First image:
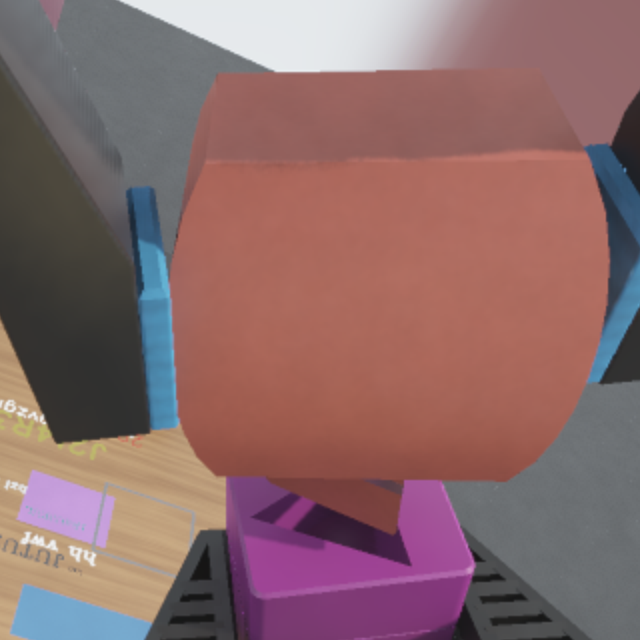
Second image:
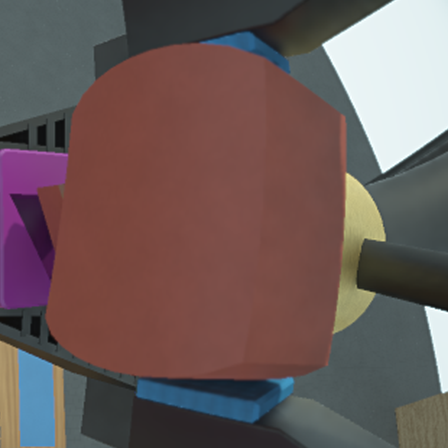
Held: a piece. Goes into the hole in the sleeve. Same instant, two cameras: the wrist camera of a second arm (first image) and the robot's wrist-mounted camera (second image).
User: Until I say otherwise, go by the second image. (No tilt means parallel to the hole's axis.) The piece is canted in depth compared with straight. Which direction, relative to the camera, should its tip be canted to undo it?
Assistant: Toward the camera

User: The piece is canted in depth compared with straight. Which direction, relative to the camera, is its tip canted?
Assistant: Away from the camera

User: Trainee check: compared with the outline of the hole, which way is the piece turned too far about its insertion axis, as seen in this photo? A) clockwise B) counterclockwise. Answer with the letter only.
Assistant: A

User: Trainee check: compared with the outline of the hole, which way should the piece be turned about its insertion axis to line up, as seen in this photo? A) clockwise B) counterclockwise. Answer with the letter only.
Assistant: B
